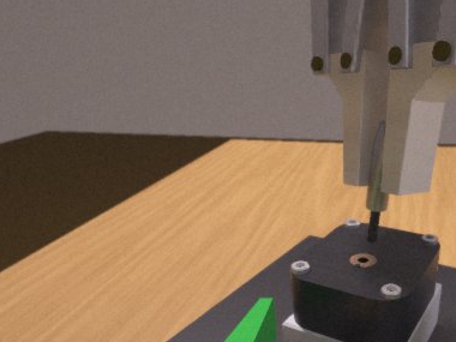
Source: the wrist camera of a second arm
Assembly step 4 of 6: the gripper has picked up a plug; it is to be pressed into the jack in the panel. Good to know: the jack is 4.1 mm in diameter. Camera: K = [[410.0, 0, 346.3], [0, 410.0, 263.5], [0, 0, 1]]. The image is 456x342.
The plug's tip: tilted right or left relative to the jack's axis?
Left

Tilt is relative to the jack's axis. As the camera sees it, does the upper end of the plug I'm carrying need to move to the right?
No

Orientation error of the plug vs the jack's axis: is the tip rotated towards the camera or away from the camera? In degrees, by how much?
5° away

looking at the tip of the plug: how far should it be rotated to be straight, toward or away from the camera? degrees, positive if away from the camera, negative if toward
-5°
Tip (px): (371, 241)
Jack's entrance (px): (363, 260)
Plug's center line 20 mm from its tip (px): (378, 190)
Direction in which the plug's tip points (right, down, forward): [-0.09, 0.82, 0.57]
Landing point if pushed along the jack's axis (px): (371, 256)
